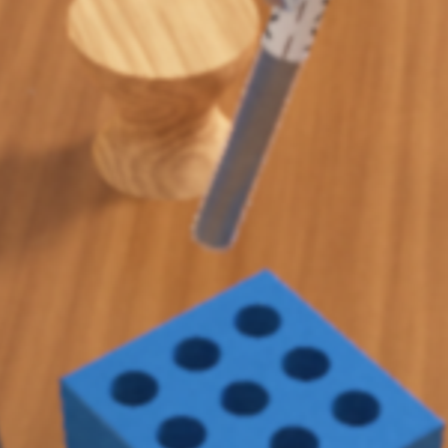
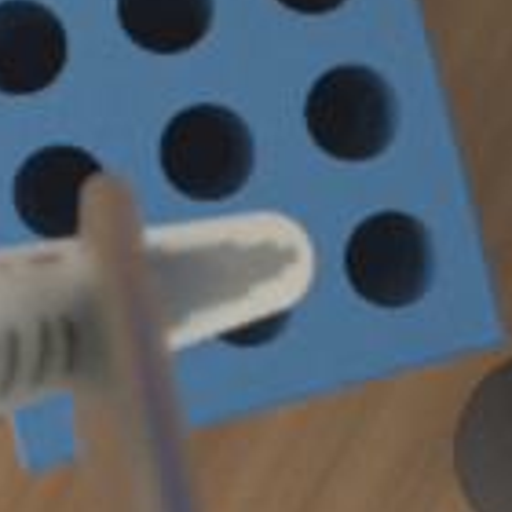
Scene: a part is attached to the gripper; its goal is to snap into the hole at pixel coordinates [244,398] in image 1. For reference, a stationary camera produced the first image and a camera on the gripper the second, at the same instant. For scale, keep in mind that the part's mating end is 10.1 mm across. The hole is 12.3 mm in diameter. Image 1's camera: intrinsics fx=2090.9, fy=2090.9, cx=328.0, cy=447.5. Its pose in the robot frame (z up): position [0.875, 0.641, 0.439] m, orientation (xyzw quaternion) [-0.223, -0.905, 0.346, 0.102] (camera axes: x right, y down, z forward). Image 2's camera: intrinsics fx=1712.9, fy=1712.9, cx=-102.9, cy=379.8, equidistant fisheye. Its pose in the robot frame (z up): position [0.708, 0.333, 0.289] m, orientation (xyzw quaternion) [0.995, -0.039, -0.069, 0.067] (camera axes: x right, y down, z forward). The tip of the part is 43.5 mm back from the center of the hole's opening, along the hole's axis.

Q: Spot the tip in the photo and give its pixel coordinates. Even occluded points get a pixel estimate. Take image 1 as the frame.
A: (210, 240)

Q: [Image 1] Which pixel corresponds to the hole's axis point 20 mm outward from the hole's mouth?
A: (244, 339)

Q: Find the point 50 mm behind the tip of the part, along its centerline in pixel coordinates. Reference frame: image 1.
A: (281, 55)

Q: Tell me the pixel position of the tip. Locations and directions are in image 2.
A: (267, 261)

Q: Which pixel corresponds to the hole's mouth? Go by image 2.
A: (207, 152)

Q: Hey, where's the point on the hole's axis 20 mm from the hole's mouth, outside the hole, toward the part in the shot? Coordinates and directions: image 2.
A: (215, 153)

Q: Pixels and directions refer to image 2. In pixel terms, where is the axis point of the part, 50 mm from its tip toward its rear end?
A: (87, 307)

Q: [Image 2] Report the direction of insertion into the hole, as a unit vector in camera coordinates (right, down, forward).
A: [0.13, -0.14, 0.98]

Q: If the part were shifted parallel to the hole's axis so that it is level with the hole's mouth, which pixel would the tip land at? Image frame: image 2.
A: (238, 237)

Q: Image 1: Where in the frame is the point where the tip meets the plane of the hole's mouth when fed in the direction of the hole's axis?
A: (212, 373)

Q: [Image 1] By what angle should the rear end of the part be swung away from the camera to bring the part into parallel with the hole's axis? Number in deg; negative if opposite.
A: -7.8

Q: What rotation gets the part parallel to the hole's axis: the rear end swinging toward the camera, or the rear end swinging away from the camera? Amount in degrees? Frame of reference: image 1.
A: Toward, 7.8°

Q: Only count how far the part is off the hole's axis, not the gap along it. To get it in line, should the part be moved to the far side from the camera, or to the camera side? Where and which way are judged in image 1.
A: To the camera side, 8.4 mm.
